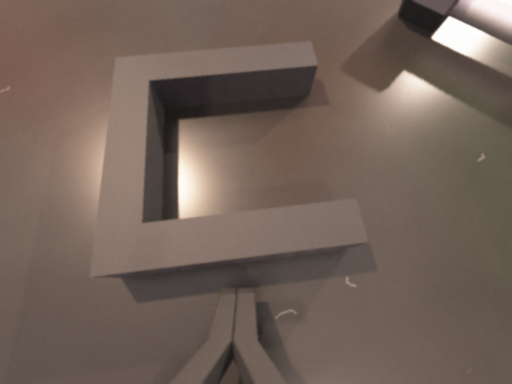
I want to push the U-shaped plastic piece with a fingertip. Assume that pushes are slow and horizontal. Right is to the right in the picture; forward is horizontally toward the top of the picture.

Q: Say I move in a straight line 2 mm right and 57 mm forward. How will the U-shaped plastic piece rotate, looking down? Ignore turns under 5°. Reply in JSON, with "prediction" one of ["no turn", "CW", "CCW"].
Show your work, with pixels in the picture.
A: The push goes from (237, 298) to (242, 202).
In the picture, it goes mostly up.
The center of mass is at (202, 149).
The push's line passes right of the center of mass.
Pushing up, right of the center of mass, turns it counterclockwise.
Answer: {"prediction": "CCW"}
